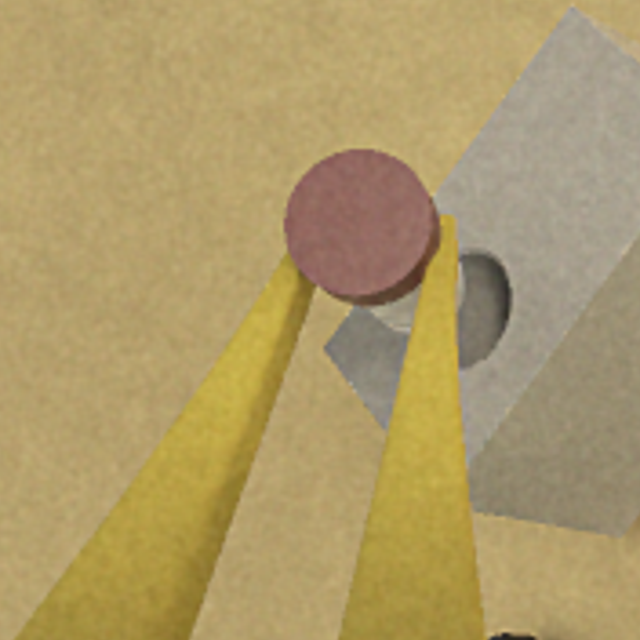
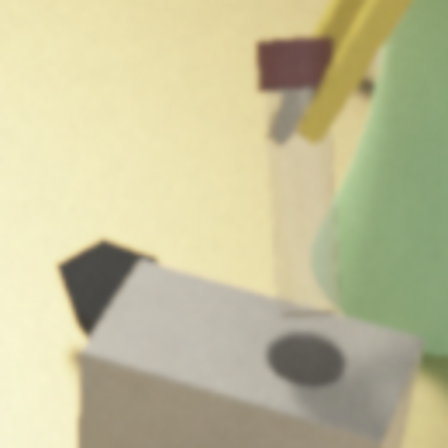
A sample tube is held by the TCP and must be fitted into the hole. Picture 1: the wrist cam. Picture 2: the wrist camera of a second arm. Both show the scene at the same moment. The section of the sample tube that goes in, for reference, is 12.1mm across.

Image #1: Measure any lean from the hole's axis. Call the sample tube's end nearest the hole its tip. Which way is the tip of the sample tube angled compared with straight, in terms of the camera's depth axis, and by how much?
Away from the camera, 34.5°

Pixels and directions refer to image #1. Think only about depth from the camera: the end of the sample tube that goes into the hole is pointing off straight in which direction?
Away from the camera

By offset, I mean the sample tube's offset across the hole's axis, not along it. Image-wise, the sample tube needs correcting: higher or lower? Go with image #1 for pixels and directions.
Lower

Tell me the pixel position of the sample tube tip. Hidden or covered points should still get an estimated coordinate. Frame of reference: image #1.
(418, 287)

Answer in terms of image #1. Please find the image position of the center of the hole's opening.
(463, 308)

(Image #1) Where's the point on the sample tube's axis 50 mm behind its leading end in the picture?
(359, 222)

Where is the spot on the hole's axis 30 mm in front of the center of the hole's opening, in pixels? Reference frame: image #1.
(302, 257)

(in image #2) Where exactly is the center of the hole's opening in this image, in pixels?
(307, 358)

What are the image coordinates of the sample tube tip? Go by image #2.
(308, 313)

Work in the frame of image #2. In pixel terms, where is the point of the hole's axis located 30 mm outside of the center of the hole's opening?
(326, 231)

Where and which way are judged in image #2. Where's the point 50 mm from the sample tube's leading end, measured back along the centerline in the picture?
(294, 43)

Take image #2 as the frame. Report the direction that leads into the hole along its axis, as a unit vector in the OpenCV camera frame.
[-0.09, 0.78, 0.62]

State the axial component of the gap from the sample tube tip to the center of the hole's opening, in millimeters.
10 mm

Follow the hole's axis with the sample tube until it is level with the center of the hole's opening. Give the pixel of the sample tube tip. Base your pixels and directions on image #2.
(302, 355)

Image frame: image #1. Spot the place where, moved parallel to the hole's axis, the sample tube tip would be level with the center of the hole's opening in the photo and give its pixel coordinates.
(469, 303)

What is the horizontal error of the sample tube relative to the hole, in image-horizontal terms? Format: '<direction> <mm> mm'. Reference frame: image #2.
left 1 mm

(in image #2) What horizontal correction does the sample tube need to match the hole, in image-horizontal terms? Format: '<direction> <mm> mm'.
right 1 mm
